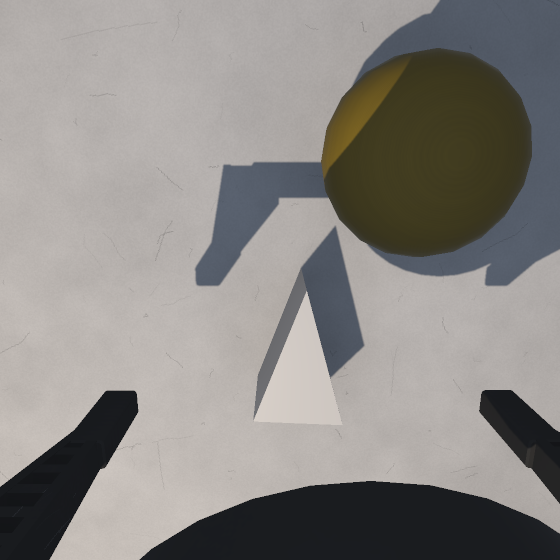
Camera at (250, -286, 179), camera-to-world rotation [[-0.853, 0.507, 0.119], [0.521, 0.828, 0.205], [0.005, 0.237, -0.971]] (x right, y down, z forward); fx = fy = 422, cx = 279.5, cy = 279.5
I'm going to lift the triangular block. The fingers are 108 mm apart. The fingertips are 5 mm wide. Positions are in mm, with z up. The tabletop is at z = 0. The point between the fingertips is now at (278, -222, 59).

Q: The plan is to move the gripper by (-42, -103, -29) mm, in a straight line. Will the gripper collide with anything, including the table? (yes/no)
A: yes
